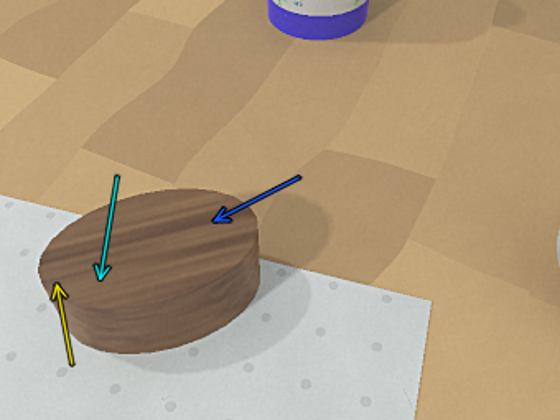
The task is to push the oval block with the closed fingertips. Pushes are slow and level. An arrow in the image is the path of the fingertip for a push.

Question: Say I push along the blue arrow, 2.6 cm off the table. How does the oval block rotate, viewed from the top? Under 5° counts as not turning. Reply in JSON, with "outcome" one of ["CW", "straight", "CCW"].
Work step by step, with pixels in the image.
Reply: The push goes from (299, 177) to (215, 220).
In the image, it goes mostly left.
The center of mass is at (158, 269). Projected to the push's height, it's at (153, 253).
The push's line passes through the center of mass.
Pushing left, through the center of mass, slides it with almost no turn.
Answer: {"outcome": "straight"}
